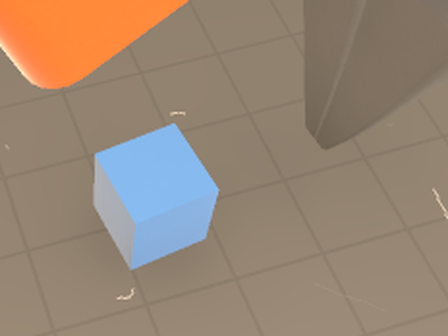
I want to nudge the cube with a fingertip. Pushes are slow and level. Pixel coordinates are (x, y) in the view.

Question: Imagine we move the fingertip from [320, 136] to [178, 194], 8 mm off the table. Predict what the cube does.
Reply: It slides along with almost no turn.
